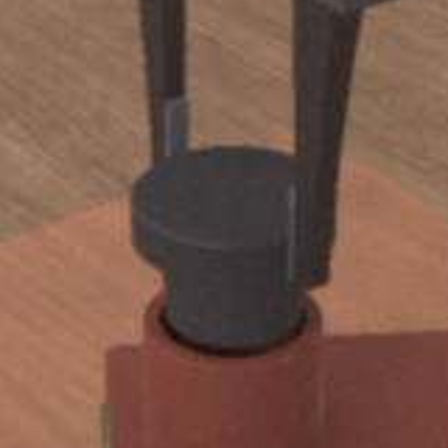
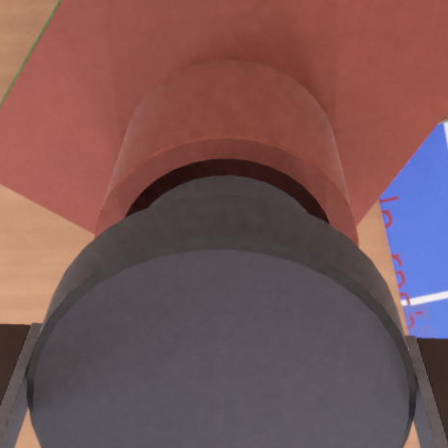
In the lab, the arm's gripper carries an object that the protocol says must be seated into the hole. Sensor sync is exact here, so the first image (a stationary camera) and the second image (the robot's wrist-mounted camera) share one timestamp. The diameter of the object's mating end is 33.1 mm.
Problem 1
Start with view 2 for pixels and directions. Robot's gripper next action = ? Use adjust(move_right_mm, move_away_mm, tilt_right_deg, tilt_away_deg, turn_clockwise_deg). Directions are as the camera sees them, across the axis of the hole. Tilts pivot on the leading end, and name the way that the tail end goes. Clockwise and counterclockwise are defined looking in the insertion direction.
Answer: adjust(-0.1, 0.0, 0, 0, 0)
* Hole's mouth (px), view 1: (233, 317)
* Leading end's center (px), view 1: (233, 310)
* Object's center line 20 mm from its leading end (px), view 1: (233, 234)
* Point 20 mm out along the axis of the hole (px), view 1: (233, 241)
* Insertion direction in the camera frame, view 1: [-0.01, 0.91, 0.41]
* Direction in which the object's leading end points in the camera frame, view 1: [-0.01, 0.91, 0.41]
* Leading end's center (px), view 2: (226, 263)
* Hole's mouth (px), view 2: (226, 256)
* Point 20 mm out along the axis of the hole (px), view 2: (223, 341)
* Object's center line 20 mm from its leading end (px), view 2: (223, 350)
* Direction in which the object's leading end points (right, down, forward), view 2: [0.01, -0.36, 0.93]
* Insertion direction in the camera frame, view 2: [0.01, -0.36, 0.93]
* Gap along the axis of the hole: 1.8 mm
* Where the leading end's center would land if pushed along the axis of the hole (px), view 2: (226, 257)
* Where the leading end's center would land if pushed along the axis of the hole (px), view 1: (233, 317)
